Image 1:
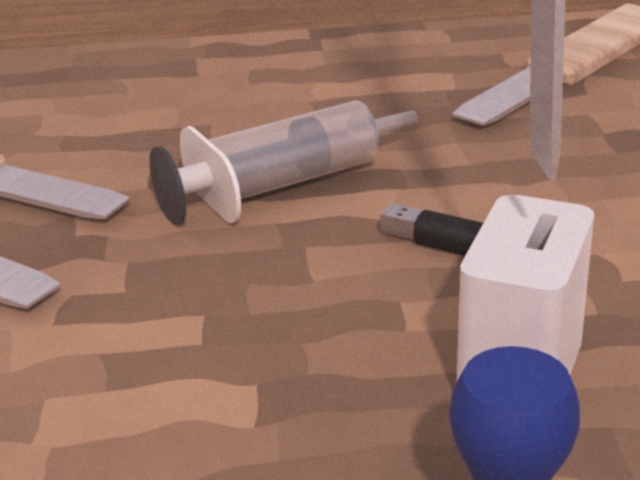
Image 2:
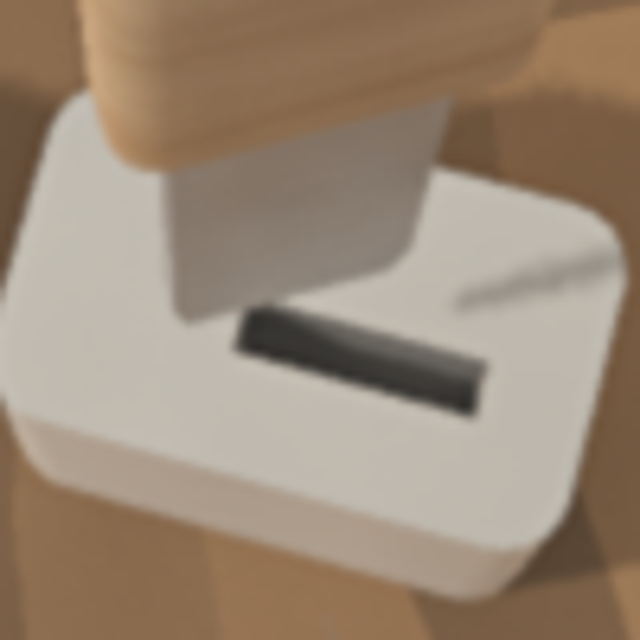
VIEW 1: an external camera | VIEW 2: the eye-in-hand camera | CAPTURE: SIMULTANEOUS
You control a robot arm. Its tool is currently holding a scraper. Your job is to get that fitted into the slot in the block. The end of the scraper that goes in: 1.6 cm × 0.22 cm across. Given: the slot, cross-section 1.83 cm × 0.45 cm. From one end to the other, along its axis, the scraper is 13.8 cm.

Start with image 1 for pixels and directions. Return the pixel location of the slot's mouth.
(542, 231)
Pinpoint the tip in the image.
(543, 168)
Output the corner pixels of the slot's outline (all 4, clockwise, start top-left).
(541, 213), (558, 215), (542, 250), (524, 247)
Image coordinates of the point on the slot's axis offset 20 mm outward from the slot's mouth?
(547, 160)
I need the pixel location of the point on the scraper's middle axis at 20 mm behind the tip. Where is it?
(545, 91)
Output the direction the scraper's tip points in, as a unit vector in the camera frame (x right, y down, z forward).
[0.07, 0.87, 0.49]
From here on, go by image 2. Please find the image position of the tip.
(284, 291)
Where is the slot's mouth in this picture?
(360, 356)
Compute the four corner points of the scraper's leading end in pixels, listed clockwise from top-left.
(182, 310), (382, 256), (386, 272), (186, 326)
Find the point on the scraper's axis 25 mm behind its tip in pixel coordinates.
(295, 202)
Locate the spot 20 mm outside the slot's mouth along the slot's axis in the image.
(370, 310)
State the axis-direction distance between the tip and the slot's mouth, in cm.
2.1
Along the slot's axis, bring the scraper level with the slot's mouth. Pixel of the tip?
(280, 341)
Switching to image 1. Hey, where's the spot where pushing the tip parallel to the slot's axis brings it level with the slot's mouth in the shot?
(538, 242)
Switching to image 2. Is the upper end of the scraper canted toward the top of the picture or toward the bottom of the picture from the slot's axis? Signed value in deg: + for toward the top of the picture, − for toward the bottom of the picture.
2
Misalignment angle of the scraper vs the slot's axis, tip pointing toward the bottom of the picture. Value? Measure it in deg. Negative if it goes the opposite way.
2
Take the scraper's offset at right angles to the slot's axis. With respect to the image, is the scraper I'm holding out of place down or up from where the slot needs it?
up
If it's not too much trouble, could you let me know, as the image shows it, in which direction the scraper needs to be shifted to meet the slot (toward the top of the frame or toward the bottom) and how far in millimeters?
Toward the bottom of the frame, 1 mm
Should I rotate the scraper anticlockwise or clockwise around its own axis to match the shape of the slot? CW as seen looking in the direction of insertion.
clockwise
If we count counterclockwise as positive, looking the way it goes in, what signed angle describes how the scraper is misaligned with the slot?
31°
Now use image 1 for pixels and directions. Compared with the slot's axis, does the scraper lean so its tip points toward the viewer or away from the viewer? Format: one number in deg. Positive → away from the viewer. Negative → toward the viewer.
-1
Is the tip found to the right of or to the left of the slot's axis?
left
